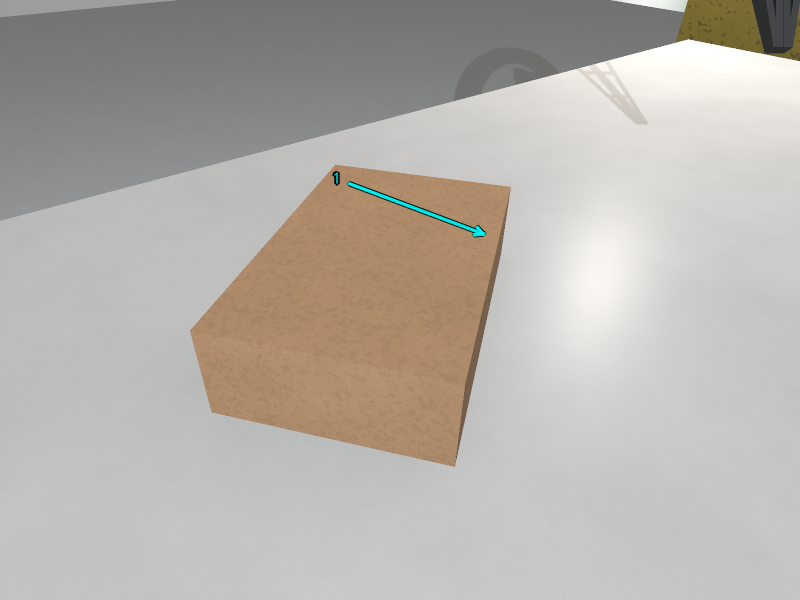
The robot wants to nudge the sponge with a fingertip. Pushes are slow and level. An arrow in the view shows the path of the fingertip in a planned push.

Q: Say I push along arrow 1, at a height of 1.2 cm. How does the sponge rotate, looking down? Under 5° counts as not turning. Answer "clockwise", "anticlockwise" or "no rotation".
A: clockwise

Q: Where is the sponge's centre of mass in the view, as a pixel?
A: (382, 283)
